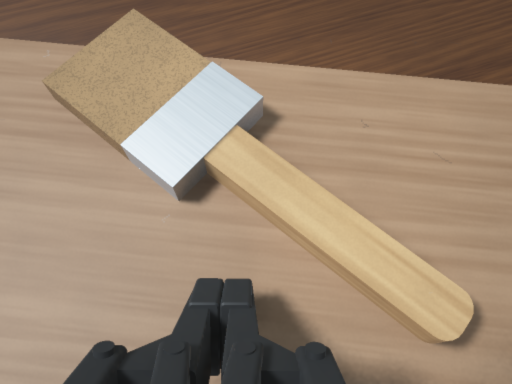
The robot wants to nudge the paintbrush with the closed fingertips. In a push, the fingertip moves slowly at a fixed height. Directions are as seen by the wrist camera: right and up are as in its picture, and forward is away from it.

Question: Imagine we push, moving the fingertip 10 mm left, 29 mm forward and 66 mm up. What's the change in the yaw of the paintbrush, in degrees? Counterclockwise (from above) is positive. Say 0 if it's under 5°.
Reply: 0
